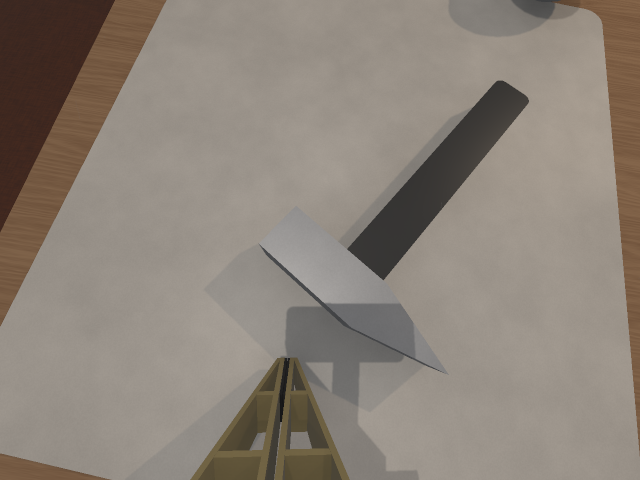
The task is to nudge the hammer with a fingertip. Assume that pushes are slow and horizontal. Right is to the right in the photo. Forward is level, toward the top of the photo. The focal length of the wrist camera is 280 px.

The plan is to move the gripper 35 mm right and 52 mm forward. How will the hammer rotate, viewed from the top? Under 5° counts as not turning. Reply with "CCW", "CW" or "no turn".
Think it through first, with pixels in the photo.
The push goes from (287, 369) to (349, 274).
In the photo, it goes mostly up.
The center of mass is at (348, 273).
The push's line passes through the center of mass.
Pushing up, through the center of mass, slides it with almost no turn.
Answer: no turn

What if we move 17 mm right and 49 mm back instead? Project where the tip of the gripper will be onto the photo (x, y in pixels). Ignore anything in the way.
(318, 476)
